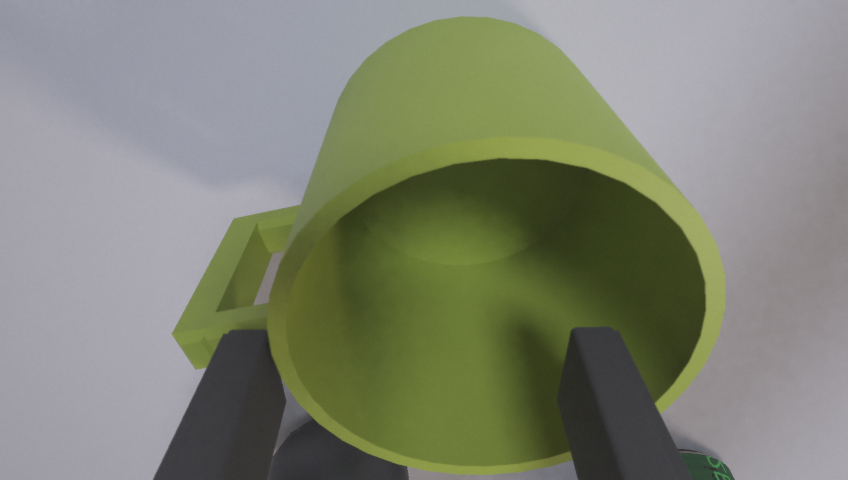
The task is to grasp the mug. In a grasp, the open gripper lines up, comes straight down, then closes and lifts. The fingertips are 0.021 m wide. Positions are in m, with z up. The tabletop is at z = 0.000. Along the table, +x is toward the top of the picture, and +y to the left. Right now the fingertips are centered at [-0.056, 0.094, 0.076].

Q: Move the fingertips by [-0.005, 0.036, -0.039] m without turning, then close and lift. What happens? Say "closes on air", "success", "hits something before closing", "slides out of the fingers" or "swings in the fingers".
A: success

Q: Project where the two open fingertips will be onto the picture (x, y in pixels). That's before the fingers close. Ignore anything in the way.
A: [184, 276] and [403, 275]

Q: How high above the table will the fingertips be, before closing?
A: 0.037 m
